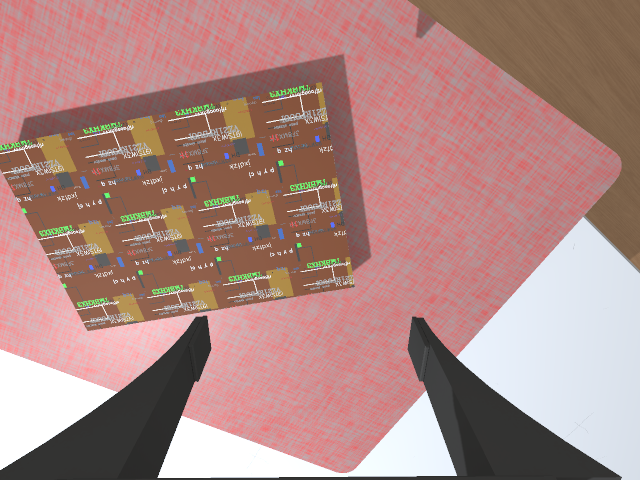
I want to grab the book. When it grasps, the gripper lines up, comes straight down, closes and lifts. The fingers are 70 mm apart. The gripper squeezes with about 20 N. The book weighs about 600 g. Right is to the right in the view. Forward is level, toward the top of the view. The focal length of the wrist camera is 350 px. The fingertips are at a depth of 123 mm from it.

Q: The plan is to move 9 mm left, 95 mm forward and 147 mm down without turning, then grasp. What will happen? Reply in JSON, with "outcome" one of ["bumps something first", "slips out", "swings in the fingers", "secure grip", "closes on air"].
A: {"outcome": "closes on air"}
